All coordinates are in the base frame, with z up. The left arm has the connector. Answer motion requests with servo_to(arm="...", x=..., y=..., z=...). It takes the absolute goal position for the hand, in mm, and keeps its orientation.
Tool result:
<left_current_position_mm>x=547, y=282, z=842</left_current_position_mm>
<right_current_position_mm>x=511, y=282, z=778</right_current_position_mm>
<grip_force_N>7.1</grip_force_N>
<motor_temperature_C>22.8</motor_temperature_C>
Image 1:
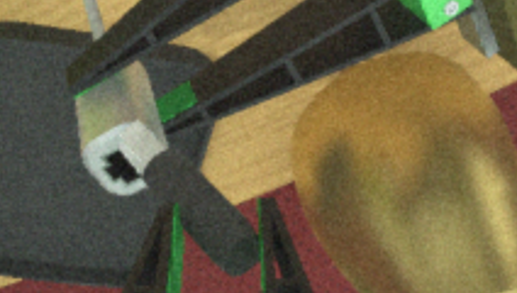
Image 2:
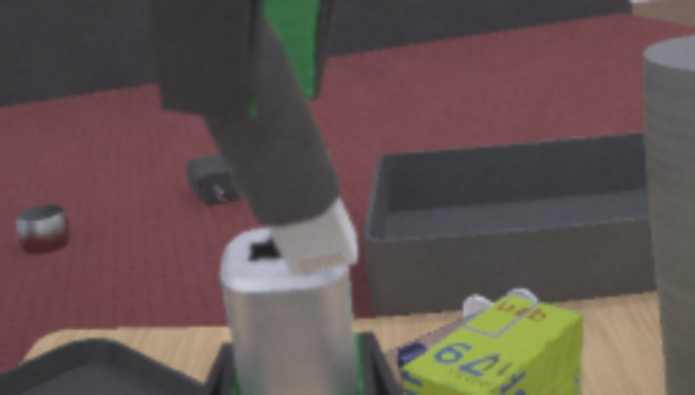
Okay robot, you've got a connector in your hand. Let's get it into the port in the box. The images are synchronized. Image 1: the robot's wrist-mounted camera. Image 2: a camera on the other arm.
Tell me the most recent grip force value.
7.1 N
